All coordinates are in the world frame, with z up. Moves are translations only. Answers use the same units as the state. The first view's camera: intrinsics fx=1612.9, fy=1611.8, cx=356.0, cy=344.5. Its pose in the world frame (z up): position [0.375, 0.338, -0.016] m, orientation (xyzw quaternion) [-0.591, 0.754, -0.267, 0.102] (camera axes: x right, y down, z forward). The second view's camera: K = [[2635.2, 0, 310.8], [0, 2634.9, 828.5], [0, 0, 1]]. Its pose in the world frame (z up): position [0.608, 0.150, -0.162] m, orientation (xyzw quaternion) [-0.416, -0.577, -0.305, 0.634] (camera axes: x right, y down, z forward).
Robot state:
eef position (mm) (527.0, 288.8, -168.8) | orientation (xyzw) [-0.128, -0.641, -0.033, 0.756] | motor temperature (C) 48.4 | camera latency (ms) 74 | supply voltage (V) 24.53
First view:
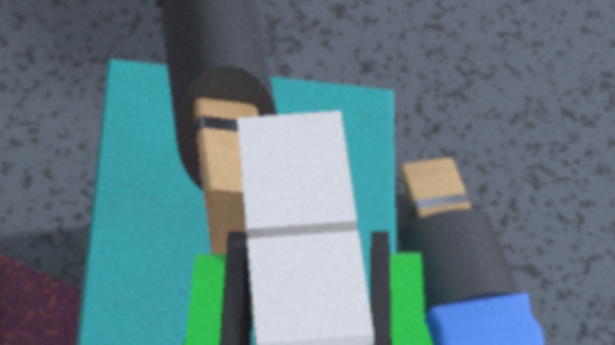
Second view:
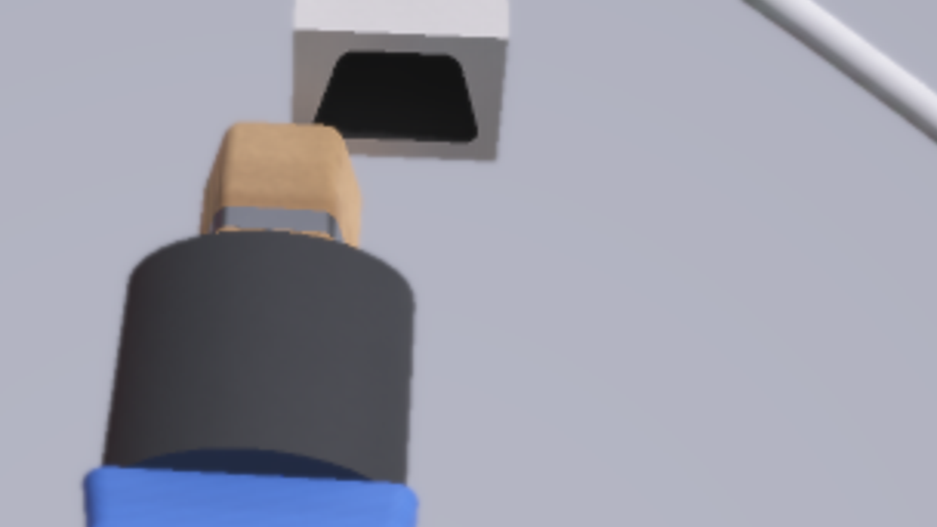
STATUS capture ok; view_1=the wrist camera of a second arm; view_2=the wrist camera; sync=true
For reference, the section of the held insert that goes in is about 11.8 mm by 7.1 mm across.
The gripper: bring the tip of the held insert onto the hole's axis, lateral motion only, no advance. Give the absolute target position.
(527.5, 284.2, -160.1)
